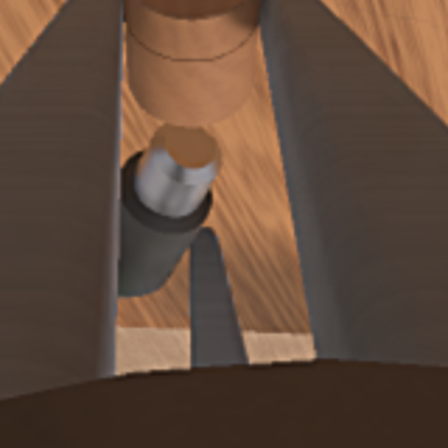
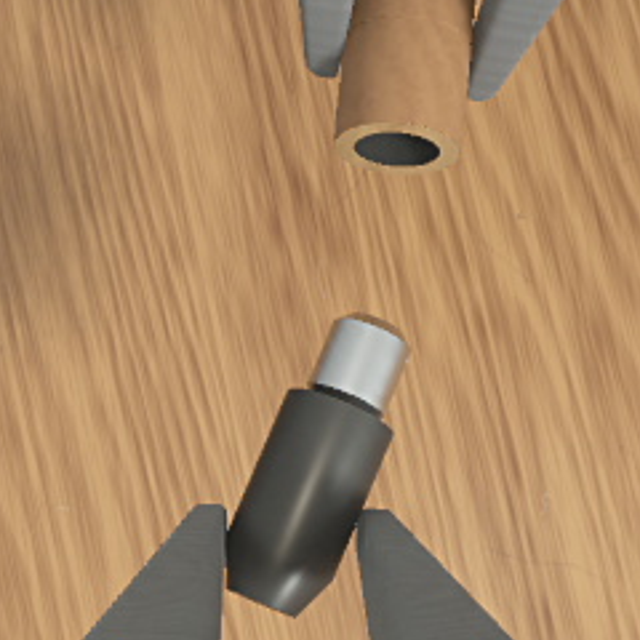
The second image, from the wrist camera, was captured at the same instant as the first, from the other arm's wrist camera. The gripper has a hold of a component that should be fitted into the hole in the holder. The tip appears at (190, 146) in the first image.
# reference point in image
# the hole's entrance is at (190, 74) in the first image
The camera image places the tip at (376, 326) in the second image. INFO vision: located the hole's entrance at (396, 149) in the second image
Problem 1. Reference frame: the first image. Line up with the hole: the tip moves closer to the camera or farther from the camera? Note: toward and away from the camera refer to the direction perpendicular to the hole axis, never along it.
Closer

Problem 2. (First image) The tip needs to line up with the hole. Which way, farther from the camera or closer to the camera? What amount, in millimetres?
4.2 mm closer

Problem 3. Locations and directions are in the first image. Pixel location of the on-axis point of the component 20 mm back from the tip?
(155, 207)

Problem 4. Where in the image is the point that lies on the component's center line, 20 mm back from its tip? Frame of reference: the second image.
(324, 450)

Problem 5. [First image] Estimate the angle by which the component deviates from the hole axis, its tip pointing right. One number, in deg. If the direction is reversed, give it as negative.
17

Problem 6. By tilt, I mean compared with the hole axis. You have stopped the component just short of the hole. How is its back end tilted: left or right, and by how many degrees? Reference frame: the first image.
Left, 17°

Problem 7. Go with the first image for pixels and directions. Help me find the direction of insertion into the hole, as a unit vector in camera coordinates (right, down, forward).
[-0.02, -0.65, -0.76]

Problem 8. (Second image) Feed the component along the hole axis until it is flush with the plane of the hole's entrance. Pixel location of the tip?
(392, 160)

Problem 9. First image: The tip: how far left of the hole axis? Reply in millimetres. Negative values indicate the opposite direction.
0.0

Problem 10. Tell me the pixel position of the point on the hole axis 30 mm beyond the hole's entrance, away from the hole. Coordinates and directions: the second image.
(376, 353)

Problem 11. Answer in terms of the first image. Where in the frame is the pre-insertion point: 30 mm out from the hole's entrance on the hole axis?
(189, 184)

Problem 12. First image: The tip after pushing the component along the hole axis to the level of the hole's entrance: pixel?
(191, 51)

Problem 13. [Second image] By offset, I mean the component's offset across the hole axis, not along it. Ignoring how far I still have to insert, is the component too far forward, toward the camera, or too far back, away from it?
It's too far back.
